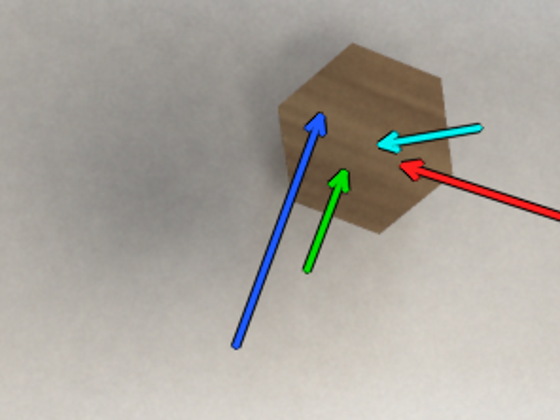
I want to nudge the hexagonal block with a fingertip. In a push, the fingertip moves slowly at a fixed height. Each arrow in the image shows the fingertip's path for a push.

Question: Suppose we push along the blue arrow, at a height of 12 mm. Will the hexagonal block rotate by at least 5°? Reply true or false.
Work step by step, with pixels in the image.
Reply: The push goes from (236, 345) to (320, 116).
In the image, it goes mostly up.
The center of mass is at (357, 146).
The push's line passes left of the center of mass.
Pushing up, left of the center of mass, turns it clockwise.
Answer: true
